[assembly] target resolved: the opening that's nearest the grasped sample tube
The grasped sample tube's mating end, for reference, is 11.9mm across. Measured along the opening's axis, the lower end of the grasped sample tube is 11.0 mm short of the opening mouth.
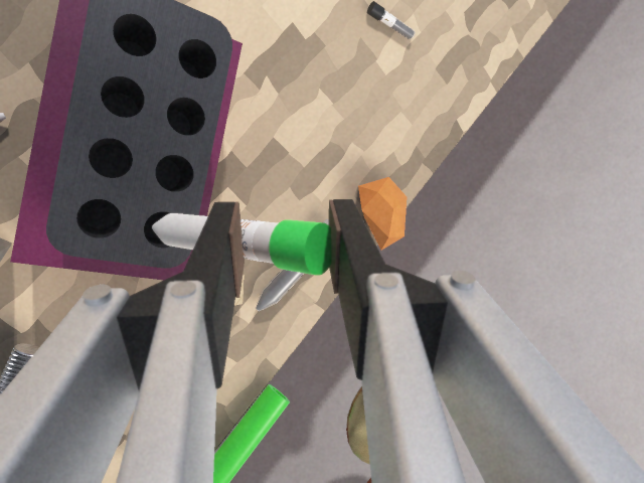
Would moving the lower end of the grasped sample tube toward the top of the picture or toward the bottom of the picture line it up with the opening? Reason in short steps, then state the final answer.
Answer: Tip at (155, 227), opening at (163, 229)
Gap along the axis ≈ 11.0 mm
Pushed straight in, it lands at (152, 224)
Its miss has a component of 5.8 px toward the top of the picture
Scale that way ≈ 2.48 px/mm
Offset = 5.8 / 2.48 = 2.3 mm
=> Down

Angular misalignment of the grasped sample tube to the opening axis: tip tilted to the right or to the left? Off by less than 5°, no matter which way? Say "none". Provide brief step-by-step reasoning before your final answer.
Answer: Tip at (155, 227)
50 mm back along its center line: (251, 239)
If it were straight, that would be at (175, 246)
The difference has a component of 79.8 px to the right
At about 3.5 px/mm, that's 79.8 / 3.5 = 22.8 mm
Its rear end leans asin(22.8 / 50) = 27° that way, so its tip points to the left
=> Left
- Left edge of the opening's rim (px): (143, 230)
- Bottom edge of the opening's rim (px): (164, 247)
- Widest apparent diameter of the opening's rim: 39 px
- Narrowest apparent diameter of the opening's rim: 36 px
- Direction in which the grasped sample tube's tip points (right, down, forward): [-0.81, -0.10, 0.57]
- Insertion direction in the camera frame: [-0.46, -0.13, 0.88]
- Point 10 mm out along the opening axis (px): (166, 232)
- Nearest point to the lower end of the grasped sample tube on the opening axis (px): (167, 232)
